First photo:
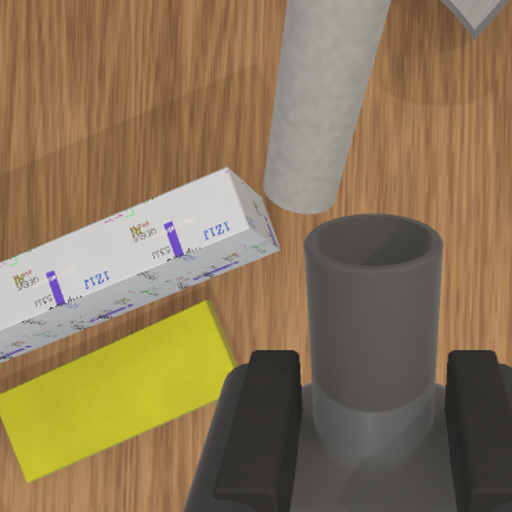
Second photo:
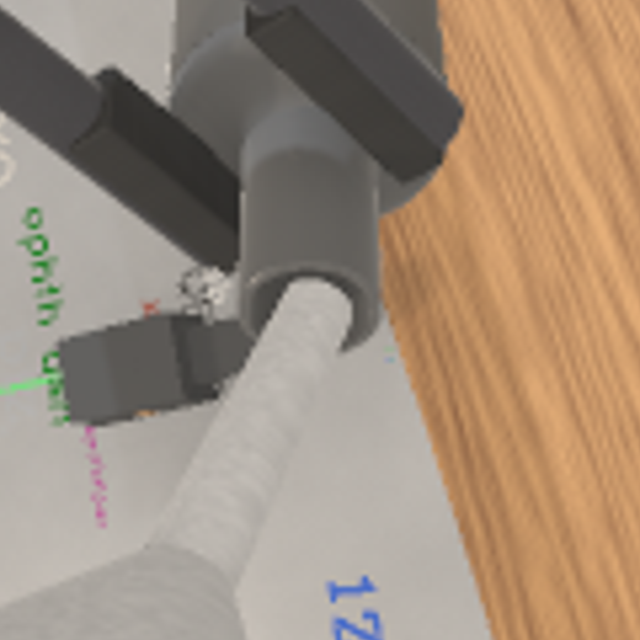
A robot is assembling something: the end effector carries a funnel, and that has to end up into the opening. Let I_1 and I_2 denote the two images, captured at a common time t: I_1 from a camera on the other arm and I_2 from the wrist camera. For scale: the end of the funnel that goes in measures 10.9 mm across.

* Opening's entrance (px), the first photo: (373, 239)
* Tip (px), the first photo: (299, 191)
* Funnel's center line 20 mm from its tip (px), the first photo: (333, 26)
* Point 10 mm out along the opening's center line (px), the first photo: (373, 168)
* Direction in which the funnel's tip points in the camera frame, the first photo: [-0.24, 0.65, 0.72]
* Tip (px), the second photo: (318, 305)
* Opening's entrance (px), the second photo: (309, 313)
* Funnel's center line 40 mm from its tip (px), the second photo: (196, 556)
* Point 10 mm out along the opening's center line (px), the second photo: (309, 370)
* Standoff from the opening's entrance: 10.6 mm
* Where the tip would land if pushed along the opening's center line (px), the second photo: (318, 243)
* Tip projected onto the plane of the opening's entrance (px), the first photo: (304, 271)

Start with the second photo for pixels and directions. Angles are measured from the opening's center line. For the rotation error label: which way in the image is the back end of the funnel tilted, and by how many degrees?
Left, 19°

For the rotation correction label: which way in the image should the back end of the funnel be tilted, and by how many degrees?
Right, 19°

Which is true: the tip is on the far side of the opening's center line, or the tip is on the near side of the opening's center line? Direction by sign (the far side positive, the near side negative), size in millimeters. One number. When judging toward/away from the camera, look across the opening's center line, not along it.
-13.1

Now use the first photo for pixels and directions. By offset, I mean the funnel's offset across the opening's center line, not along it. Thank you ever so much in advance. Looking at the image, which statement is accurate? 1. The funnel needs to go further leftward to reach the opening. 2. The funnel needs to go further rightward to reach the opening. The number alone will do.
2

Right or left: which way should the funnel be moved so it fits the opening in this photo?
right
